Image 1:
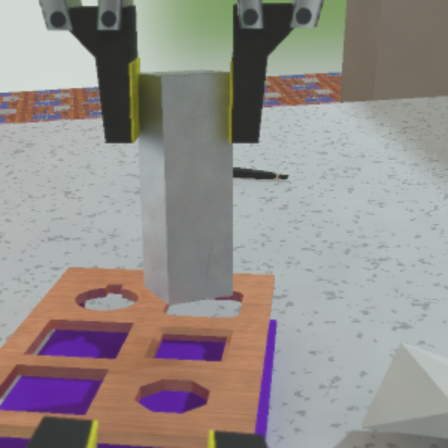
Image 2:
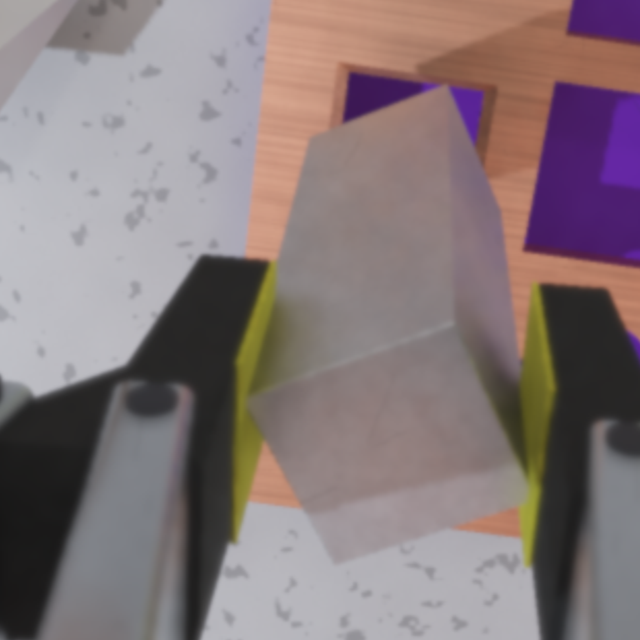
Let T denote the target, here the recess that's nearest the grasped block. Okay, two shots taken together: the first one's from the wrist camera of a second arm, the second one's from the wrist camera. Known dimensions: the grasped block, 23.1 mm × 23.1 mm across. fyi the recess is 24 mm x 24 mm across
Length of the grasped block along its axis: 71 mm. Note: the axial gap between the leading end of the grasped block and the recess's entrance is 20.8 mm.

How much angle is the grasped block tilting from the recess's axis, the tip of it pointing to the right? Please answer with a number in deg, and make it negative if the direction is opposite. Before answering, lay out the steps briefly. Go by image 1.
Tip at (187, 291)
50 mm back along its center line: (184, 140)
If it were straight, that would be at (186, 142)
The difference has a component of 2.2 px to the left
At about 3.16 px/mm, that's 2.2 / 3.16 = 0.7 mm
Its tail end leans asin(0.7 / 50) = 1° that way, so its tip points to the right
So: 1
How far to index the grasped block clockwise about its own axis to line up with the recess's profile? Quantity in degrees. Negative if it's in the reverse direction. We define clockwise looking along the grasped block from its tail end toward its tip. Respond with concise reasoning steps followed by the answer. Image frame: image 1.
Across its tip, its midline runs from (156, 295) to (218, 286)
Matched to the recess, that would run from (154, 290) to (221, 291)
So it's rolled about 31° anticlockwise
So: 31
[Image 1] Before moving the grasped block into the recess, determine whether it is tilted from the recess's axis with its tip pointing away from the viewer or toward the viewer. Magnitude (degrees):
toward, 3 degrees
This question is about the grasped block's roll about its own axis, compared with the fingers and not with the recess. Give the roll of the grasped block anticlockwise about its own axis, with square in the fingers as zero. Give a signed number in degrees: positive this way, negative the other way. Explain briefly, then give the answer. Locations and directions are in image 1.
Across its tip, its midline runs from (156, 295) to (218, 286)
Square in the fingers, that would run from (154, 291) to (221, 291)
So it's rolled about 27° anticlockwise
So: 27
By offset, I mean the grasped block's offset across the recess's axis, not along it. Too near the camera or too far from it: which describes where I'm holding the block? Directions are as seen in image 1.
Too near the camera.
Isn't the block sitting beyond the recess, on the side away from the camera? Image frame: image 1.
No
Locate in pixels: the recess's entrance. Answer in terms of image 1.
(190, 343)
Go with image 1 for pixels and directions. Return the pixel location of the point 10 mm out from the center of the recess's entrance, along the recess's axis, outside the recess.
(190, 317)
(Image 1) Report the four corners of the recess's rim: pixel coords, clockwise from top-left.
(162, 328), (227, 331), (220, 359), (150, 355)
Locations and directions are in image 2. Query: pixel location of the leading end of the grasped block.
(406, 173)
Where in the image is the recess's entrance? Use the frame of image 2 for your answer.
(406, 149)
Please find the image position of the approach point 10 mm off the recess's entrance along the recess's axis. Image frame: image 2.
(404, 169)
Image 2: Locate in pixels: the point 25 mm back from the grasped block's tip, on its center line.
(402, 245)
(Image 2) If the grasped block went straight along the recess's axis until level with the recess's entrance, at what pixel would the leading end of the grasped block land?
(410, 131)
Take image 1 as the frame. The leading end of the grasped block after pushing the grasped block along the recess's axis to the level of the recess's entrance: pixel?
(188, 347)
